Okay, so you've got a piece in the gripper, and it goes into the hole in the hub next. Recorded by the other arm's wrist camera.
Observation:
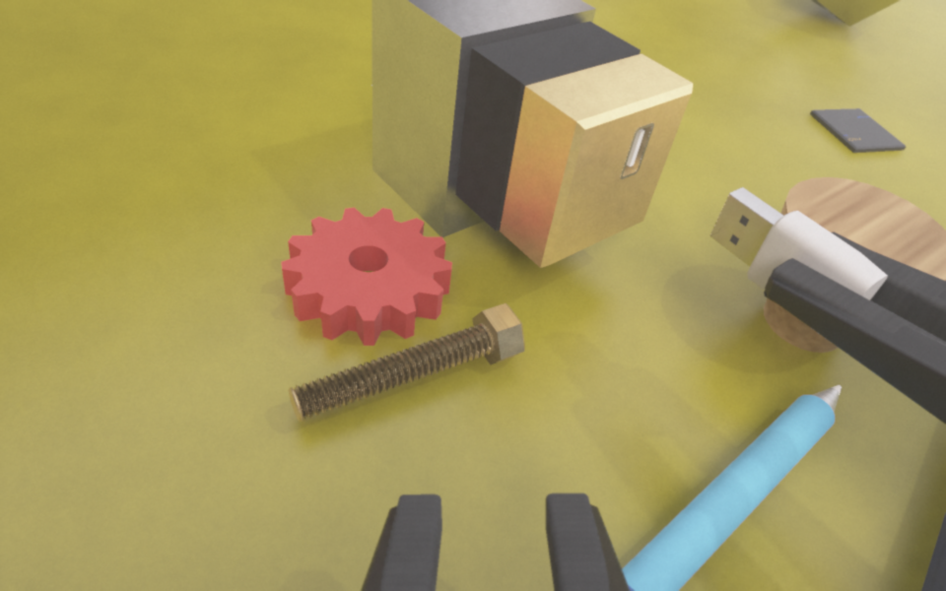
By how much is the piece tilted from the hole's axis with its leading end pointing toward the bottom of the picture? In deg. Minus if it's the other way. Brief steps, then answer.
Leading end at [725, 212]
10 mm back along its center line: [762, 238]
If it were straight, that would be at [763, 238]
The difference has a component of 1.4 px toward the bottom of the picture
At about 5.07 px/mm, that's 1.4 / 5.07 = 0.3 mm
Its back end leans asin(0.3 / 10) = 2° that way, so its leading end points toward the top of the picture
Answer: -2
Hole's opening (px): [636, 151]
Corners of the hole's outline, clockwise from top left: [637, 130], [652, 125], [636, 171], [622, 177]
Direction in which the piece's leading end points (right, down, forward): [-0.57, -0.63, 0.53]
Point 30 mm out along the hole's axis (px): [739, 221]
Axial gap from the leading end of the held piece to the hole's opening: 26.2 mm
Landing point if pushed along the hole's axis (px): [636, 151]
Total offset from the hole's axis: 0.0 mm
